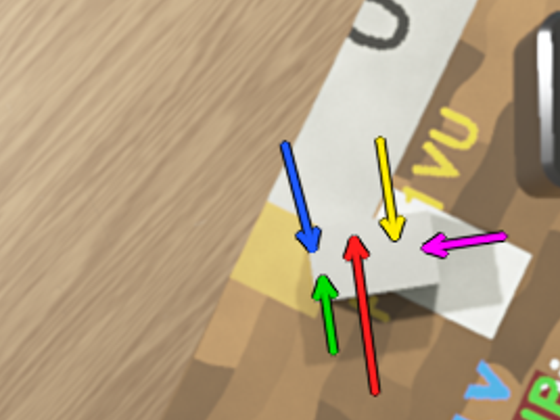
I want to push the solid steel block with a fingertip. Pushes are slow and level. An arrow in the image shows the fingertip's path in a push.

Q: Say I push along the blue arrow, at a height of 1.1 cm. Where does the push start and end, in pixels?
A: From [285, 144] to [312, 248]

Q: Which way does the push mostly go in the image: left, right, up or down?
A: down

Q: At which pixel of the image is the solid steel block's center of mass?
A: [373, 255]

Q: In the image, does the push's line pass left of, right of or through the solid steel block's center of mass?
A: Left of it

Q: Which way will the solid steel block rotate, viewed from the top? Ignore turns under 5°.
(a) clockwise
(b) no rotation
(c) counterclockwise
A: c
